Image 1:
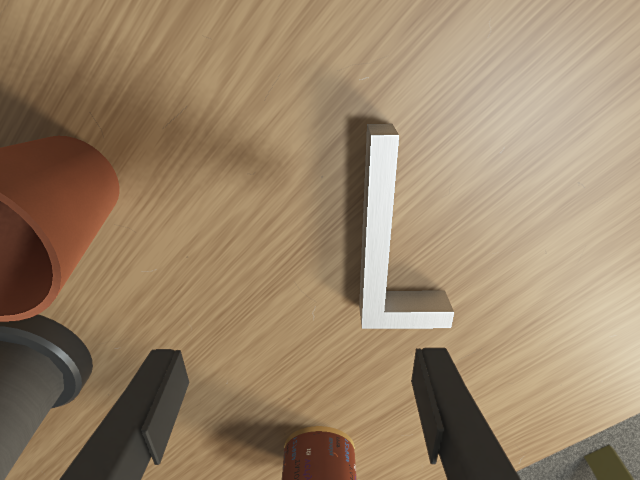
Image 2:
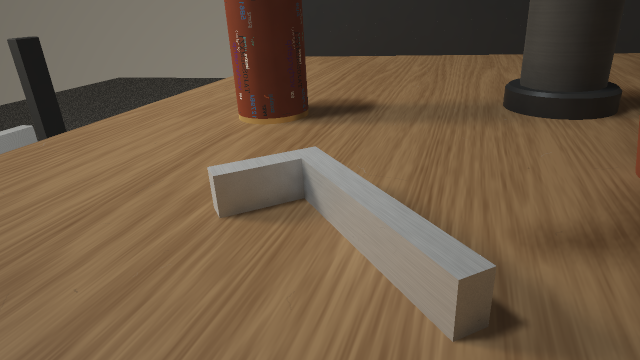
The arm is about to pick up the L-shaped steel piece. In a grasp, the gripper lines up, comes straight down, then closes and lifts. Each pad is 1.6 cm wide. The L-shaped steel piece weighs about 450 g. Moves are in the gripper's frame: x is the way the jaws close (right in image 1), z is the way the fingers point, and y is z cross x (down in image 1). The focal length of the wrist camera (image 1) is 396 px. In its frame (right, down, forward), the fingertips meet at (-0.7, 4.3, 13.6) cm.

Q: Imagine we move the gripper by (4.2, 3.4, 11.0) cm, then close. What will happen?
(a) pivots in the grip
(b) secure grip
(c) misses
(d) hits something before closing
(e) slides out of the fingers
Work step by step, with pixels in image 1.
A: Open fingertips: (315, 266) and (441, 264)
Their height above the table: 1.9 cm
Way in: clear.
The fingers overlap it by 0.4 cm from their tips.
Width at the pads: 1.3 cm
Once gripped, the pads press on it head-on.
Weight: about 450 g
Center of mass: (386, 256), 0.7 cm horizontally from the middle of where it's gripped
The pads can hold that.
Answer: b

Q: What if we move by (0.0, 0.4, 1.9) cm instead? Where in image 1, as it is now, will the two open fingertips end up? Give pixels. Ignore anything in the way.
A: (203, 336) and (403, 334)

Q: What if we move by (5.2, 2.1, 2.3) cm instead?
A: (334, 357) and (521, 356)
